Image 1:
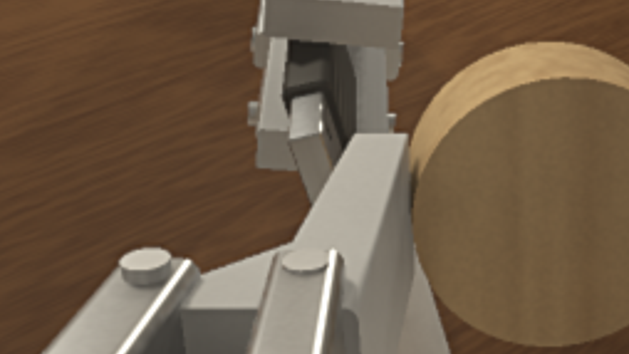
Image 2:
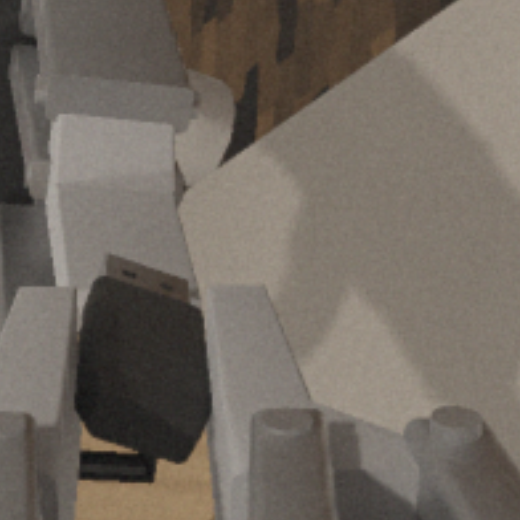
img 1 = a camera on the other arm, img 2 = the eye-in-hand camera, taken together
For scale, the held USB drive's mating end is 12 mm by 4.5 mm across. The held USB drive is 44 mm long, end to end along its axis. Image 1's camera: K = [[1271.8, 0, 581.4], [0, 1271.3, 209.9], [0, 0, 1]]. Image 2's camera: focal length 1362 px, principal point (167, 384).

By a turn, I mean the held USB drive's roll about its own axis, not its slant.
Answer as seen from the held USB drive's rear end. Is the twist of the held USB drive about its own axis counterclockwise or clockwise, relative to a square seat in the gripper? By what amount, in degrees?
Clockwise, 20 degrees

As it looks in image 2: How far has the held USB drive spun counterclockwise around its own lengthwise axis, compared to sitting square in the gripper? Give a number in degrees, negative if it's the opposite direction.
-20

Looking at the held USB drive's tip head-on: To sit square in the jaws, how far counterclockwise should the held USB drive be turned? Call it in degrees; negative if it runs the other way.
-20

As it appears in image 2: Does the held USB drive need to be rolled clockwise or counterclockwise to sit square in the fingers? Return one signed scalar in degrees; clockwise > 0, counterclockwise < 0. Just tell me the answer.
-20
